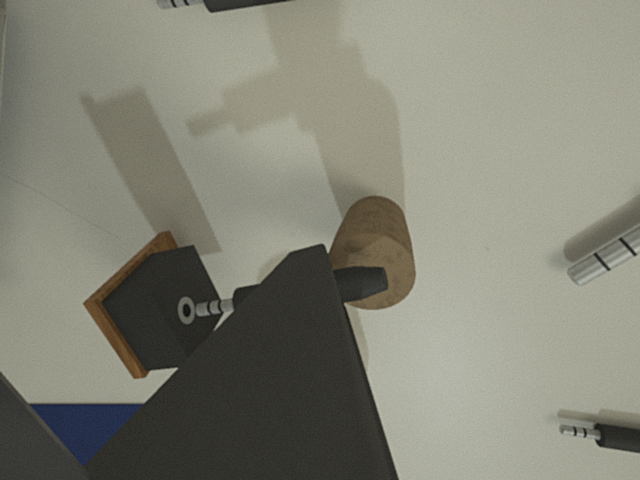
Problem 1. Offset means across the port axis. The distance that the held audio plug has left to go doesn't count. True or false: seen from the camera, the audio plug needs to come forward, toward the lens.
False

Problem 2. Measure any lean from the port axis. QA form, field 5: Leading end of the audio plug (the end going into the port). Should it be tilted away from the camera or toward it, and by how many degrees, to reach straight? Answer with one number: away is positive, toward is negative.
-2.8°

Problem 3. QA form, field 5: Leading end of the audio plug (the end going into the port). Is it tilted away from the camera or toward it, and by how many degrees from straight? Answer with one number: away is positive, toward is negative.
2.8°

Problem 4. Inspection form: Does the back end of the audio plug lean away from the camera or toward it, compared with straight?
The back end leans 2.8° toward the camera.
